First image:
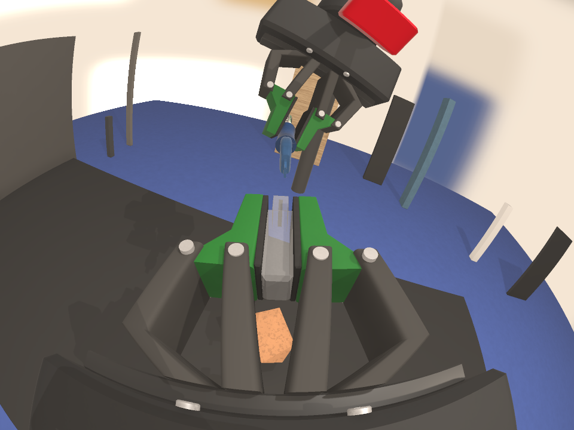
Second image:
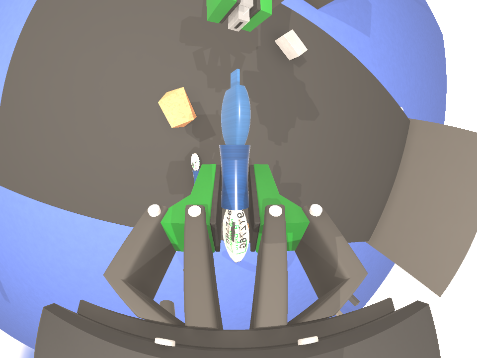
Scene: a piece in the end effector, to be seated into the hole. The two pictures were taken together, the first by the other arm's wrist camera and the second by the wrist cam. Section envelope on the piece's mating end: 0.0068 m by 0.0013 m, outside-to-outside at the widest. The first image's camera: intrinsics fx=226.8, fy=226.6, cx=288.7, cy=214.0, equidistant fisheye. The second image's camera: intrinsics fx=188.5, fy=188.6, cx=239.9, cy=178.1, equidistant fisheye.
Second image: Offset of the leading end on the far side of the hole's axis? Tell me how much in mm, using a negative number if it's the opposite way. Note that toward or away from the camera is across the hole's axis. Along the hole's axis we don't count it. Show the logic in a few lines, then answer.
The second image: leading end at x=235, y=71, hole at x=238, y=25
The first image: leading end at x=285, y=172, hole at x=280, y=206
Let g be the gap along the axis, d the offset away from the second image's camera, and s the offset to the right in the second image
s ≈ -1.4 mm
In the second image it looks 22.4 mm out along the axis: 0.8 g + 0.6 d = 22.4
In the first image it looks 18.0 mm out along the axis: 0.64 g - 0.68 d + 0.35 s = 18.0
Solving: g = 28.4 mm, d = -0.5 mm
So: -0.5
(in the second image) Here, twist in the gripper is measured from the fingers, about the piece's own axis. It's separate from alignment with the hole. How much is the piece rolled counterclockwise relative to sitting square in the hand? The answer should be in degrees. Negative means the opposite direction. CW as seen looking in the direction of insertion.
-27
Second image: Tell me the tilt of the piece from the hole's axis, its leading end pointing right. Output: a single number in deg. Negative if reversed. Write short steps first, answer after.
Leading end at x=235, y=71
50 mm back along its center line: x=234, y=176
If it were straight, that would be at x=234, y=176
The difference has a component of 0.4 px right
At about 2.16 px/mm, that's 0.4 / 2.16 = 0.2 mm
Its back end leans asin(0.2 / 50) = 0° that way
So: 0
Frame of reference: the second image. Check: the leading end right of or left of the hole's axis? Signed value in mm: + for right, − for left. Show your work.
Leading end at x=235, y=71, hole at x=238, y=25
Gap along the axis ≈ 28.3 mm
Pushed straight in, it lands at x=235, y=24
Its miss has a component of 2.7 px left
Scale that way ≈ 1.96 px/mm
Offset = 2.7 / 1.96 = 1.4 mm
So: -1.4
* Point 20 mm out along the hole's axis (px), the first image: x=281, y=180
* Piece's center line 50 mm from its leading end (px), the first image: x=286, y=137
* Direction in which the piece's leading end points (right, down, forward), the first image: [0.00, 0.67, -0.75]
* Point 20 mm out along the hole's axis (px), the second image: x=238, y=56
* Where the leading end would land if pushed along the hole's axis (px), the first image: x=283, y=206
